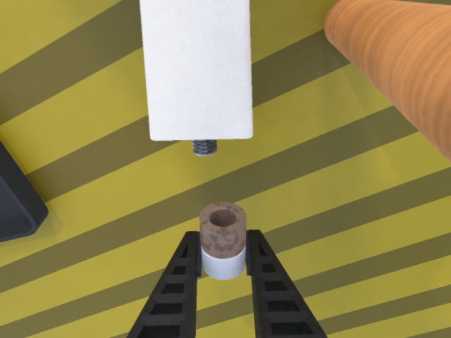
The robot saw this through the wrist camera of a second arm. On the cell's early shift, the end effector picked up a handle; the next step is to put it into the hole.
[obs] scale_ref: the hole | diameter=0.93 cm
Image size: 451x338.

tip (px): (205, 150)
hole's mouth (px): (222, 216)
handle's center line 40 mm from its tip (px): (197, 14)
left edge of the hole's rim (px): (209, 217)
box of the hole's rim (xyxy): [209, 208, 236, 225]
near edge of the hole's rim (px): (223, 225)
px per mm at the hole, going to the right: 2.9
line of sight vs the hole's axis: 50°
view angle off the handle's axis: 61°
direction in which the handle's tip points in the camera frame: [0.02, 0.86, 0.52]
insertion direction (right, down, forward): [0.02, 0.86, 0.52]
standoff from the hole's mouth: 25.1 mm
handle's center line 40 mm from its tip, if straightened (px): (197, 14)
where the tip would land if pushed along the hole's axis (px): (208, 212)

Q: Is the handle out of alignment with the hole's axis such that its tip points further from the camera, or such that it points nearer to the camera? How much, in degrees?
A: 0°

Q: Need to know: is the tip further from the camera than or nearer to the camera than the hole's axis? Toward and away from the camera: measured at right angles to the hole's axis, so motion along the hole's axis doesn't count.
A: further
